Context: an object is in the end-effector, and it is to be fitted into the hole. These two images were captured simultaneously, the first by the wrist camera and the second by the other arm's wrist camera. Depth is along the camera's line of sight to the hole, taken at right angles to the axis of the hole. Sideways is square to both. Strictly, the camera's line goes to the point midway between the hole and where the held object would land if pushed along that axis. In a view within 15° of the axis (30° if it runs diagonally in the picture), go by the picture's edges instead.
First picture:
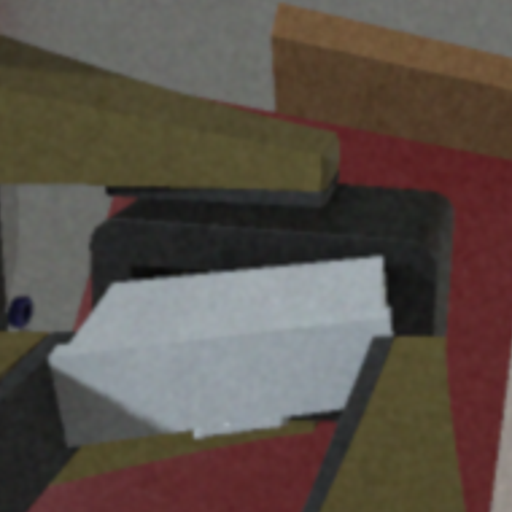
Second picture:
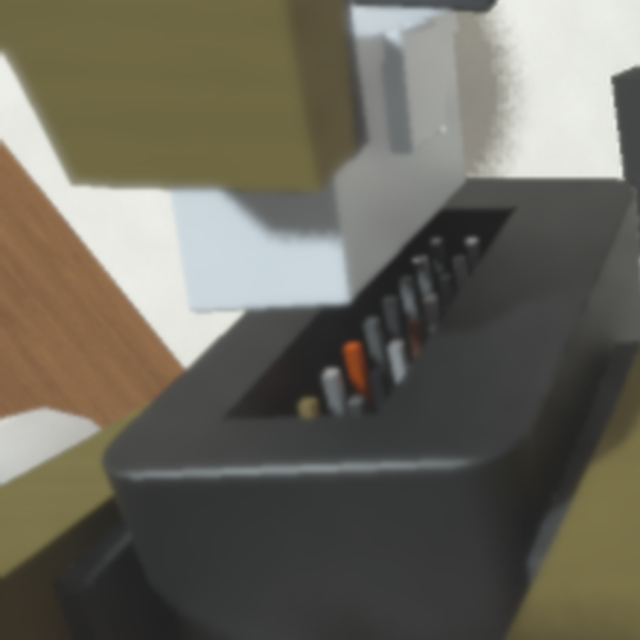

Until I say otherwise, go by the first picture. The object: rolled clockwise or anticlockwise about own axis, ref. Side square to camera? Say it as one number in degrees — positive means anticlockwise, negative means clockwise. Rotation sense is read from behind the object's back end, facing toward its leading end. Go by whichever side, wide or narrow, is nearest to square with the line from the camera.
+22
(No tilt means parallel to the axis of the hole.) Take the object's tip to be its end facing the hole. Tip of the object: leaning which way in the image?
Left
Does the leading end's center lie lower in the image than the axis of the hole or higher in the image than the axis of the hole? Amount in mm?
2.6 mm higher
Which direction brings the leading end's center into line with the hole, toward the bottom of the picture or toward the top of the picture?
Down
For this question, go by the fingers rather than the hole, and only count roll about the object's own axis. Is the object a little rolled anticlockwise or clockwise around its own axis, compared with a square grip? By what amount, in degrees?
3° anticlockwise
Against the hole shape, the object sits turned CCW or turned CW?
CCW
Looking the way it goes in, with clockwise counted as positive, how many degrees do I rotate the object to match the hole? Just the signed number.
+7
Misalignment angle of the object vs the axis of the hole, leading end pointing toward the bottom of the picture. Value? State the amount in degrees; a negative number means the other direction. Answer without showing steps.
-1
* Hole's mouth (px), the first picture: (257,309)
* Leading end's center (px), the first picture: (257,304)
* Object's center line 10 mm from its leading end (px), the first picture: (243,349)
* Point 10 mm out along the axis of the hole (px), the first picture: (225,352)
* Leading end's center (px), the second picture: (356,236)
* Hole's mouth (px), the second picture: (397,292)
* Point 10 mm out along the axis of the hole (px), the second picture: (371,173)
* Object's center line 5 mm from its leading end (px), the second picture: (348,171)
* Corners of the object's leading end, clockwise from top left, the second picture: (190,315), (361,187), (465,184), (349,306)
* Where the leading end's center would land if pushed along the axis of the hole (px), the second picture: (367,284)
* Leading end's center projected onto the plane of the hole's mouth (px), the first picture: (269,288)
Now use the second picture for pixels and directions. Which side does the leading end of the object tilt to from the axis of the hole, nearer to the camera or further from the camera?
Nearer
